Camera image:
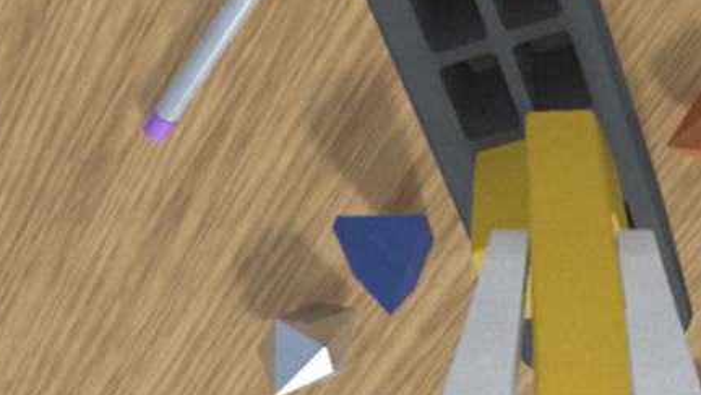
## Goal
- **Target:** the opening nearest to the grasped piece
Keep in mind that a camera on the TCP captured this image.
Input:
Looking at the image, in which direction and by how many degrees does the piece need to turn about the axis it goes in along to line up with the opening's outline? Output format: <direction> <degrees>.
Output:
counterclockwise 17
